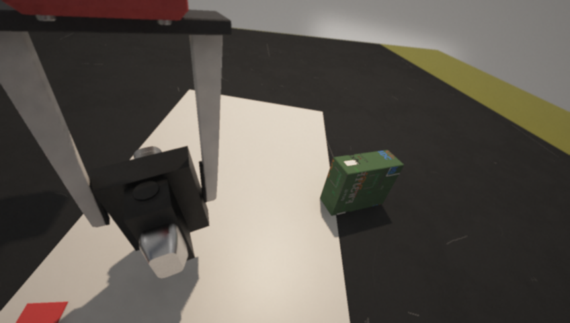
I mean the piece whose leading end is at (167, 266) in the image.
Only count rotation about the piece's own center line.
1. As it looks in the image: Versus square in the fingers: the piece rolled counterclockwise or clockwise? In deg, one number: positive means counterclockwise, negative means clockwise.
8
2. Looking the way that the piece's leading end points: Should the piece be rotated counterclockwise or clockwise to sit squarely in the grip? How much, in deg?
Counterclockwise, 8°
